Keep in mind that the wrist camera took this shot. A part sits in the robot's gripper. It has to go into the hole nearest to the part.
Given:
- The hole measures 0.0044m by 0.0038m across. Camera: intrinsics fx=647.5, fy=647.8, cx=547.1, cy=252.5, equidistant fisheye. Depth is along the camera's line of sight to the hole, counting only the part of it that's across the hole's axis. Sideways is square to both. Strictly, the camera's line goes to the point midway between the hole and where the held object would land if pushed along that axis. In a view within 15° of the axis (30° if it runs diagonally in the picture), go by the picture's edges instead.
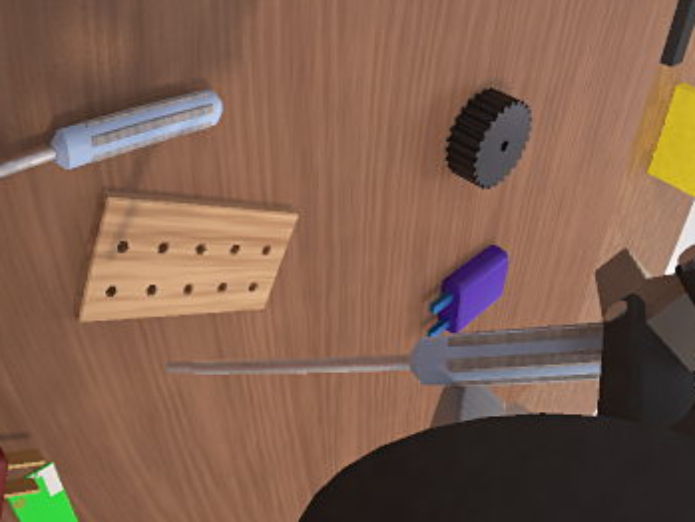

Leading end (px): (169, 367)
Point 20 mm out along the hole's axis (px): (141, 326)
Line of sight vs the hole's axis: 42°
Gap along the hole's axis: 4.05 cm
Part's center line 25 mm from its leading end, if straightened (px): (222, 422)
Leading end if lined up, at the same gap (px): (177, 366)
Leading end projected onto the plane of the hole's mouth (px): (105, 292)

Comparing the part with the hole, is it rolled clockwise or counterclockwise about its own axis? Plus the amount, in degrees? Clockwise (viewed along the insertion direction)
Hard to tell from this view: somewhere between 52° clockwise and 3° counterclockwise. A closer look or another angle would help.

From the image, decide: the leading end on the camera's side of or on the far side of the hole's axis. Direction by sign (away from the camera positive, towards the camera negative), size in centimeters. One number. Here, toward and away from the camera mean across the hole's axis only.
-0.19

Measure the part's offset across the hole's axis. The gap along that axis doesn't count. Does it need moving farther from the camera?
Yes.
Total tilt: 35°
